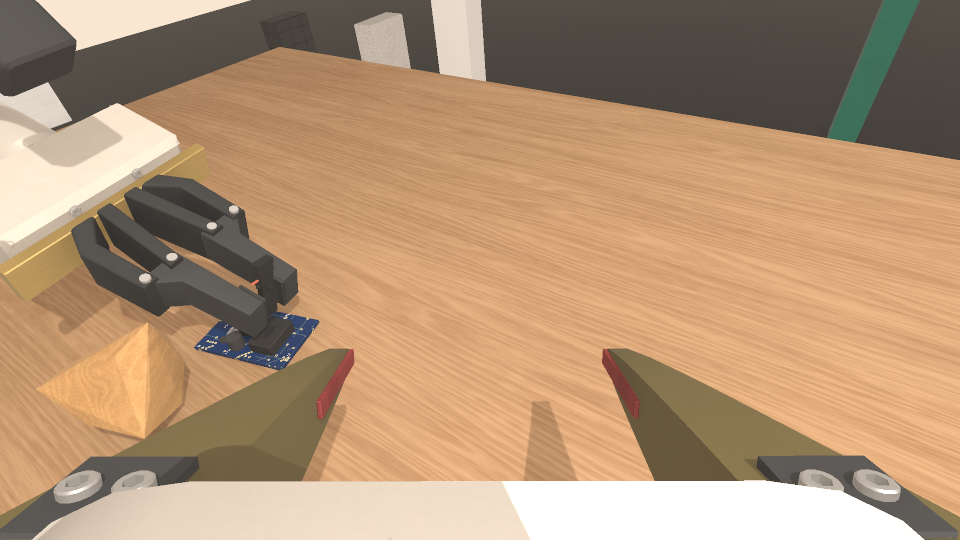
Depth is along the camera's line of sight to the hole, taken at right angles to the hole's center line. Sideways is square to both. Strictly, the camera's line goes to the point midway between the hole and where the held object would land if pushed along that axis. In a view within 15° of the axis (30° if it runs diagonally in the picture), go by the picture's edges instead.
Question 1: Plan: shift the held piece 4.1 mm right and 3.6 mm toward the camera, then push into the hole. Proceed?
Not yet. That move goes the wrong way. Swing the held piece's back end 13° left, pivoting on its lower end. Twist it 6° counterclockwise, as seen from its back end. Move the held piece 4.1 mm left and 3.6 mm toward the camera. Then guide it straight in.
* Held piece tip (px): (270, 313)
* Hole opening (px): (269, 331)
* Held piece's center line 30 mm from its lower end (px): (262, 264)
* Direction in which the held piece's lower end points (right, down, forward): [-0.12, 0.82, 0.56]
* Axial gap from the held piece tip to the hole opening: 7.8 mm
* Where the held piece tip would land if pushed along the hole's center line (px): (275, 323)
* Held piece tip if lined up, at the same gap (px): (264, 321)
